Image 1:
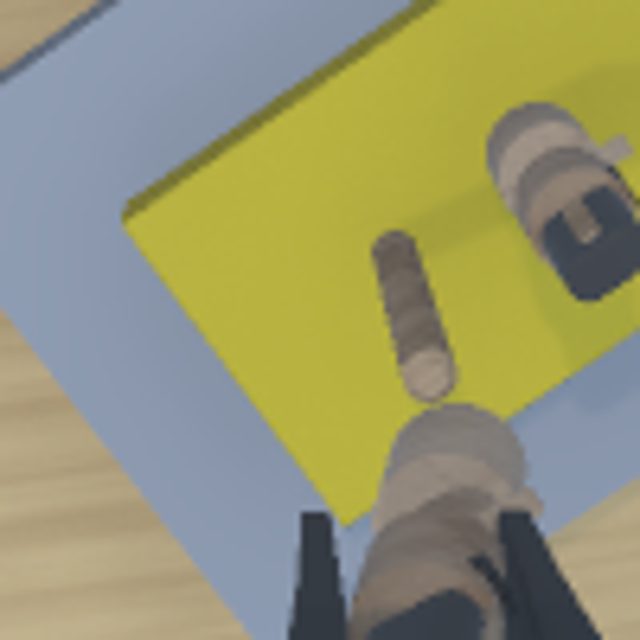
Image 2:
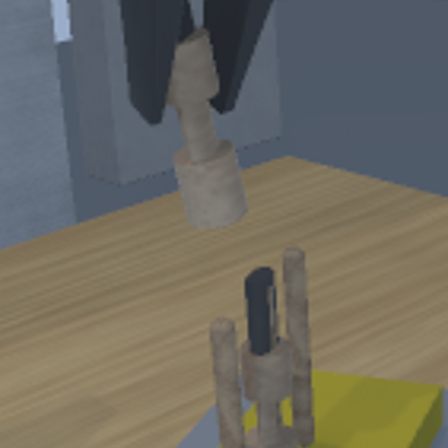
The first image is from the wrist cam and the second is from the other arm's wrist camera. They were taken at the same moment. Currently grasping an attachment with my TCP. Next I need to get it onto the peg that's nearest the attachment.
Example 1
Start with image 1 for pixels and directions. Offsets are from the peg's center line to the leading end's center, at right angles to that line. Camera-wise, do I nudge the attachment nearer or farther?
nearer
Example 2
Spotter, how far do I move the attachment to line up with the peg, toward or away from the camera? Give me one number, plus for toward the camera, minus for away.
+1 mm
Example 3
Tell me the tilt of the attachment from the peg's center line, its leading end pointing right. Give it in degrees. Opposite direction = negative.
9
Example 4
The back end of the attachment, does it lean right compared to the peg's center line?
no
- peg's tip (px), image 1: (430, 379)
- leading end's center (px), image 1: (457, 468)
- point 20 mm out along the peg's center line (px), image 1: (450, 450)
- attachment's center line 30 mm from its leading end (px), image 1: (429, 608)
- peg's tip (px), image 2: (221, 320)
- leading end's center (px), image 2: (218, 216)
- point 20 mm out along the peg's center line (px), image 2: (213, 222)
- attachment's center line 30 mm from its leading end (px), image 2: (183, 63)
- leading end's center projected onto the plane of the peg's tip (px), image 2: (226, 321)
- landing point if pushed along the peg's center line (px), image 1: (435, 391)
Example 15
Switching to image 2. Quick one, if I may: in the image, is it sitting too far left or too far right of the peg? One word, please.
right
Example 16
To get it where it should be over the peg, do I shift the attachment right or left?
left
